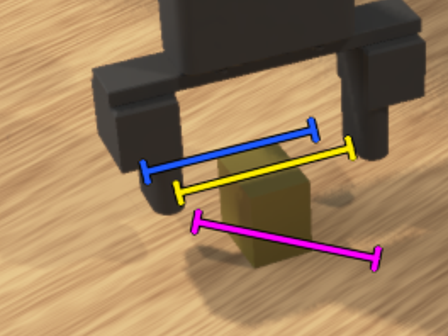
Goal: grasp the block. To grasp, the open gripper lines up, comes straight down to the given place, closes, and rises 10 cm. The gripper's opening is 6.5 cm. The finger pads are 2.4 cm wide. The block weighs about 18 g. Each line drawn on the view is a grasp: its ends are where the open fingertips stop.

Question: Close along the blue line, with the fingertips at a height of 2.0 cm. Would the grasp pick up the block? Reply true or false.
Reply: false
